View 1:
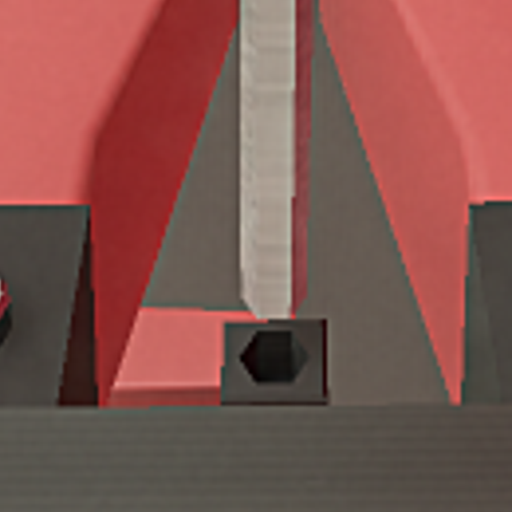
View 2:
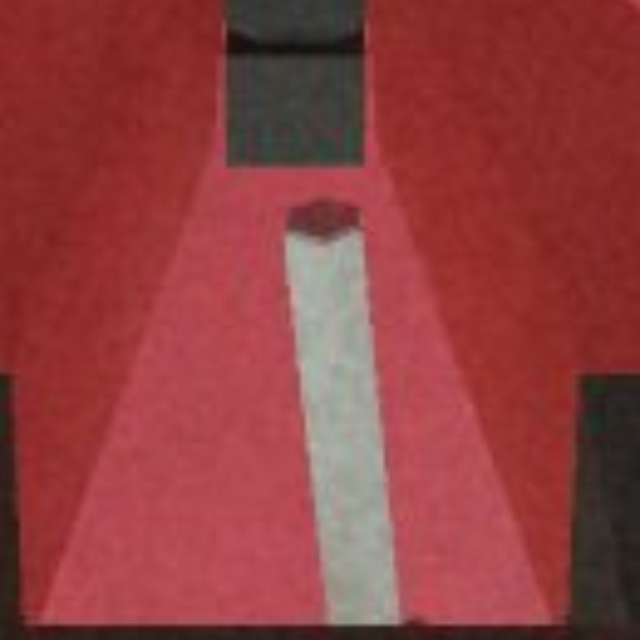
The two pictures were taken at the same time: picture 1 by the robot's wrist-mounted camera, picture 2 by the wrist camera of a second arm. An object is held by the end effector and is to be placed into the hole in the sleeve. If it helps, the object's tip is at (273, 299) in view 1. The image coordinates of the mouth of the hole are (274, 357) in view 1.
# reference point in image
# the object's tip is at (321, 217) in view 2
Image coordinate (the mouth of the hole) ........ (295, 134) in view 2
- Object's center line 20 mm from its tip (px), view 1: (275, 127)
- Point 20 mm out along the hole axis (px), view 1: (269, 209)
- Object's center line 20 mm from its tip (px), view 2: (349, 473)
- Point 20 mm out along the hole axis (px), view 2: (295, 404)
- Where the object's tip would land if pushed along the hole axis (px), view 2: (321, 133)
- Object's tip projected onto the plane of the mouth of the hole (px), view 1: (275, 341)
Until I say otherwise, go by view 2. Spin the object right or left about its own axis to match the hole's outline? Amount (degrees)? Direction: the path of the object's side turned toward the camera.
0°
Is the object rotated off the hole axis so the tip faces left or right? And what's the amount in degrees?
Left, 6°
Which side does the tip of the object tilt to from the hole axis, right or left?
Left
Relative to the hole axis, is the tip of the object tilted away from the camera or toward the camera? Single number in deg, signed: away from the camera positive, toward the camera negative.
-2
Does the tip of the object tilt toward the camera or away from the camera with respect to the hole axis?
Toward
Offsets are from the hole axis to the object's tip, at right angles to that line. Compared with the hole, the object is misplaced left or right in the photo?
Right
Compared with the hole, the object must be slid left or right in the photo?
Left
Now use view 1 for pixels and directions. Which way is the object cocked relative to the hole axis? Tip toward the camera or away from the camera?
Toward
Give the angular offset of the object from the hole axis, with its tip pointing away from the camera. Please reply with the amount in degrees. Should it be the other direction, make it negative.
-6
